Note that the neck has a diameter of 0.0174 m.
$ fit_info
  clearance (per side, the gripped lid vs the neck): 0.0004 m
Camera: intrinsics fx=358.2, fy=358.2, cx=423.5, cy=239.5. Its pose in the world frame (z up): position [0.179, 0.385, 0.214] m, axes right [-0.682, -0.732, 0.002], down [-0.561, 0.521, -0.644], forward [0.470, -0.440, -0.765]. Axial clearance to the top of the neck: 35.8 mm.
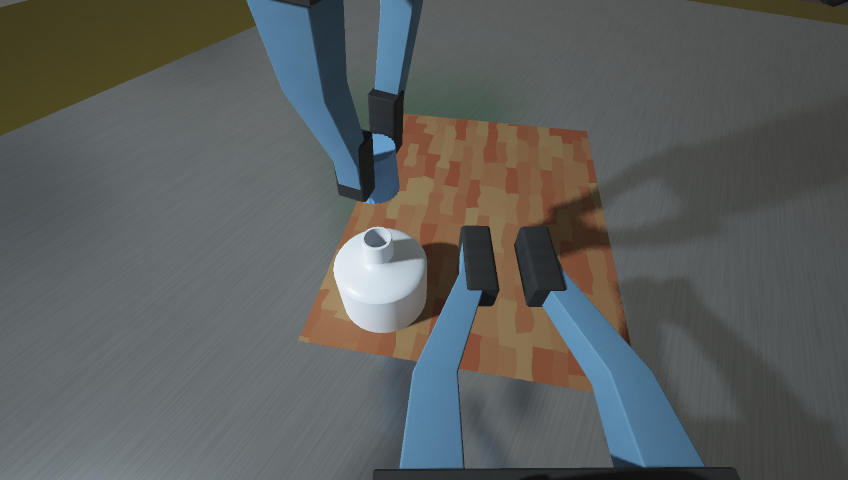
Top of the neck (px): [376, 237]
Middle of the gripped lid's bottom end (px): [376, 188]
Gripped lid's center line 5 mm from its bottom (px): [375, 180]
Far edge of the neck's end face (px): [375, 226]
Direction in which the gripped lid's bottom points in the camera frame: [0.03, 0.65, 0.76]
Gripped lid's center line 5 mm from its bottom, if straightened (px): [375, 180]
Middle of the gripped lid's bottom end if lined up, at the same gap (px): [369, 189]
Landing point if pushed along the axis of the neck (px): [383, 236]
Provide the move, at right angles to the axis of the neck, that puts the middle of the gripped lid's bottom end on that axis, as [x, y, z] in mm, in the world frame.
[1.5, 3.4, 0.0]
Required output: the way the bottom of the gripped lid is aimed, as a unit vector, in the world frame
[-0.03, -0.02, -1.00]
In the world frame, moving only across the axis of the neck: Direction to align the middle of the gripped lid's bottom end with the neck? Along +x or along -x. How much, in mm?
+x, 2 mm
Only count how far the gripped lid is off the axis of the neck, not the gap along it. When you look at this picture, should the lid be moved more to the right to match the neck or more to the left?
left
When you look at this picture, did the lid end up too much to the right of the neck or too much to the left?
right
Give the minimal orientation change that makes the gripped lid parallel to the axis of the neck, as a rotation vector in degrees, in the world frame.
[1, -2, 0]
